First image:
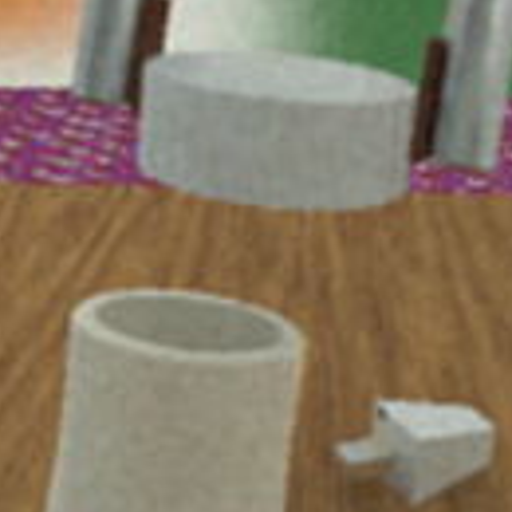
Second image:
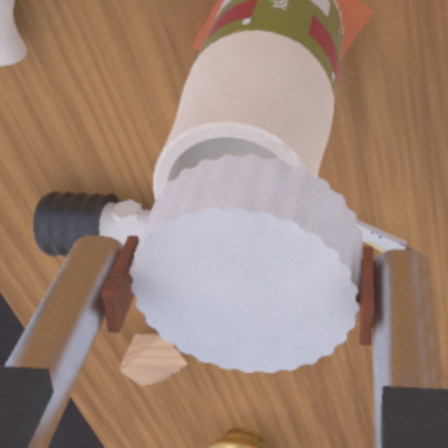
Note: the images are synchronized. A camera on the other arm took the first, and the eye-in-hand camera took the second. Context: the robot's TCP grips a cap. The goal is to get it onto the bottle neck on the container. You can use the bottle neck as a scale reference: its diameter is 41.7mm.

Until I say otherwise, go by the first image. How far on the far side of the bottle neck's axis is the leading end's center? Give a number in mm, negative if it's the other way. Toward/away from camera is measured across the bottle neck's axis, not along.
4
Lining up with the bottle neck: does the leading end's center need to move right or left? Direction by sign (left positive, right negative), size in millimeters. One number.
11
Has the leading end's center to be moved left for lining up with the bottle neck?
Yes
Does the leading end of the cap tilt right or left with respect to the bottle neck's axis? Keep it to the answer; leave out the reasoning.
Right
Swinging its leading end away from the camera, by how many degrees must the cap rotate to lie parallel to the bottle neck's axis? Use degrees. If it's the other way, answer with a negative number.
-5
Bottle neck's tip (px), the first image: [189, 322]
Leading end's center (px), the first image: [272, 171]
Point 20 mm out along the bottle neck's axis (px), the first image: [203, 213]
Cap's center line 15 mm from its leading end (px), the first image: [280, 88]
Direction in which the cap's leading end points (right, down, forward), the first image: [-0.09, 0.95, 0.29]
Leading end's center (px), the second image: [256, 243]
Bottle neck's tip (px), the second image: [232, 196]
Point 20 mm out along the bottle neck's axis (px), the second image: [219, 242]
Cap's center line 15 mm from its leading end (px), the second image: [245, 290]
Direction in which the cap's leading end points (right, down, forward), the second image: [0.10, -0.68, 0.73]
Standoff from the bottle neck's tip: 28 mm
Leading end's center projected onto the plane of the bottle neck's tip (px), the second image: [271, 177]
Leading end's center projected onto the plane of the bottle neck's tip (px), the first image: [251, 323]
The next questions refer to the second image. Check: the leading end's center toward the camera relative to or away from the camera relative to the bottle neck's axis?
Toward
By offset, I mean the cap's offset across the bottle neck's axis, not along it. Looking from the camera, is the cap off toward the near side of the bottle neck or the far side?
Near side
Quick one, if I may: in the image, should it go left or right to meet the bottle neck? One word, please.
left
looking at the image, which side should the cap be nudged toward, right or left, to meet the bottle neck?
left
